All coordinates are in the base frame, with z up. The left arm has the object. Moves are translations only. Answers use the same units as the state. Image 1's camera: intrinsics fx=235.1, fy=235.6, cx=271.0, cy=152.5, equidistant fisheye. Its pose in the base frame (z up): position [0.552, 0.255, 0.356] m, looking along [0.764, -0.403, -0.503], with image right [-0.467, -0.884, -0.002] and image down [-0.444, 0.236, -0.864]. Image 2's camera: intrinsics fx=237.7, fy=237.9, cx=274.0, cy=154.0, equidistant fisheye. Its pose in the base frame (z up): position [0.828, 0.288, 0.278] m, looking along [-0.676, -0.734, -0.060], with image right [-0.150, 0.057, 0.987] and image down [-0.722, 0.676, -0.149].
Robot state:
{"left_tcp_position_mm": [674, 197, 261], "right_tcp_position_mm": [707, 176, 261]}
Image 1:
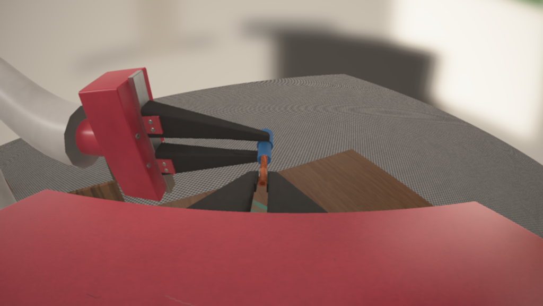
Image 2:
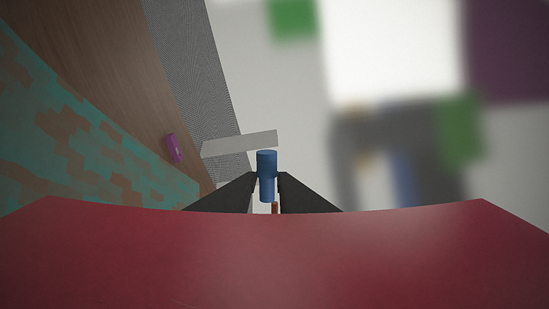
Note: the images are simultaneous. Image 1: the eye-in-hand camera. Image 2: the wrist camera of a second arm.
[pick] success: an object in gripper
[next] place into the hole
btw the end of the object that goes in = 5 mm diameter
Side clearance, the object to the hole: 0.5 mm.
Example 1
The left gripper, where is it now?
[674, 197, 261]
